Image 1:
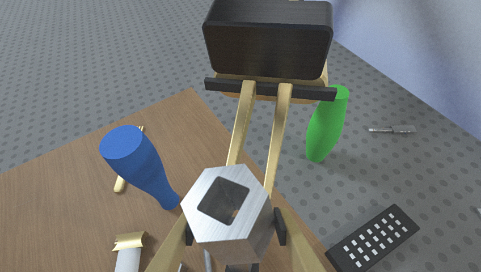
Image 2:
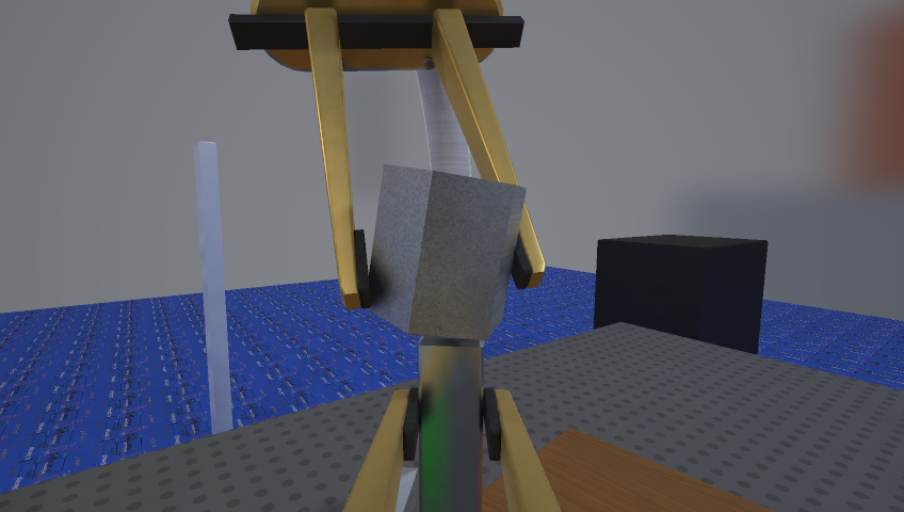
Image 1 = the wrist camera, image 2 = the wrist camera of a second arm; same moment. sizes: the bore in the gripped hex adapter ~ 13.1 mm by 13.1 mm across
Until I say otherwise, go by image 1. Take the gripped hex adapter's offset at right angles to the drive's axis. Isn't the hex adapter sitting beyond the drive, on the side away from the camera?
No

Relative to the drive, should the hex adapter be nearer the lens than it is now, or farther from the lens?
Farther

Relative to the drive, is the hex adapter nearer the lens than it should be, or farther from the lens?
Nearer

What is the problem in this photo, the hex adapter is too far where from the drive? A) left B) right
B

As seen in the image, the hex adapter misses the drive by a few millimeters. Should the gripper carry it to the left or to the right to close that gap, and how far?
To the left, 3.2 mm

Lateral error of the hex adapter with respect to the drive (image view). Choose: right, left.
Right

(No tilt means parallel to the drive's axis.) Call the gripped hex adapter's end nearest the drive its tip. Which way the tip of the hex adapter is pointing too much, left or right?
It points too much to the right.

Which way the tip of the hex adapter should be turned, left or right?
It should be turned to the left.

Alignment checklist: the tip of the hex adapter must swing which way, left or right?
left

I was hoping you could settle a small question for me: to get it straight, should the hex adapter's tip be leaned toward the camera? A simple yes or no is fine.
No

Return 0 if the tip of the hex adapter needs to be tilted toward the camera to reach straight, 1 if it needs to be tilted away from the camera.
1

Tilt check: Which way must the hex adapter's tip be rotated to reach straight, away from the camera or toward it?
The tip must be rotated 5° away from the camera.

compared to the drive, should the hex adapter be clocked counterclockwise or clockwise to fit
counterclockwise

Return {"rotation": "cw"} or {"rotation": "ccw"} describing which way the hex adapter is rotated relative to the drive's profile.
{"rotation": "cw"}

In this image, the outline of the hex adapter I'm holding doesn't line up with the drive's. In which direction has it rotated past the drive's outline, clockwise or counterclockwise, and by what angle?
Clockwise, 13°.
